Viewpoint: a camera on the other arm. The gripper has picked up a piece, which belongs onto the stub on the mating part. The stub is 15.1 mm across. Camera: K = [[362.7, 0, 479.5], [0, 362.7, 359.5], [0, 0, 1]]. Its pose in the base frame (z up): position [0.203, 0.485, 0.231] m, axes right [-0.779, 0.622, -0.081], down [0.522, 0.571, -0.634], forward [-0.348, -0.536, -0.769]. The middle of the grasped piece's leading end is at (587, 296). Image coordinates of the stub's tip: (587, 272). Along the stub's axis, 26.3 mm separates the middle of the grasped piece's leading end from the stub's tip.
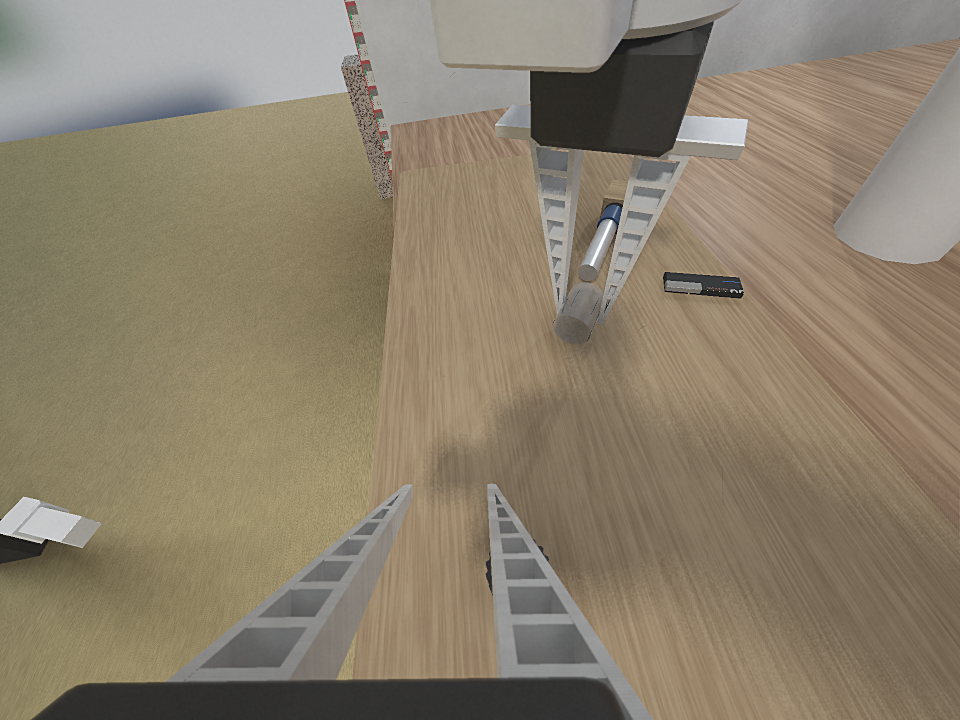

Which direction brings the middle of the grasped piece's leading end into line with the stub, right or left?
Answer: left

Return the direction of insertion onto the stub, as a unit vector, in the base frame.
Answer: [-0.90, -0.44, 0.00]

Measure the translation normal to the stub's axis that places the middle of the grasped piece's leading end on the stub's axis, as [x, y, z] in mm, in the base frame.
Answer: [3.2, -6.5, 0.1]

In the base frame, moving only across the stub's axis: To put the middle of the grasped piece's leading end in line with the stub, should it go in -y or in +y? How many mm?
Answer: -y, 6.5 mm

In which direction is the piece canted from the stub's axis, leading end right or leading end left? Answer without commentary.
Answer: right

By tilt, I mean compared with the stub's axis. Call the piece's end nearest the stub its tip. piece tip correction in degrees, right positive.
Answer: -2

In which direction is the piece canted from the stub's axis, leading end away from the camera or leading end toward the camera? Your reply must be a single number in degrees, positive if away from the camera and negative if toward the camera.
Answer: -2

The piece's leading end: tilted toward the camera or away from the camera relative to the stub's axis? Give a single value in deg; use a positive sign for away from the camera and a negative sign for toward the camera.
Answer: -2

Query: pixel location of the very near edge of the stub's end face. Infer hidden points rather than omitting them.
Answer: (590, 265)

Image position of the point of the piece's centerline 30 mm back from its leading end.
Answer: (573, 324)

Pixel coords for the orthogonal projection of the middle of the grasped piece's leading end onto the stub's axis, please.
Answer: (577, 294)

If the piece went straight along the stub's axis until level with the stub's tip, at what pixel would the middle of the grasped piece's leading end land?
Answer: (596, 275)
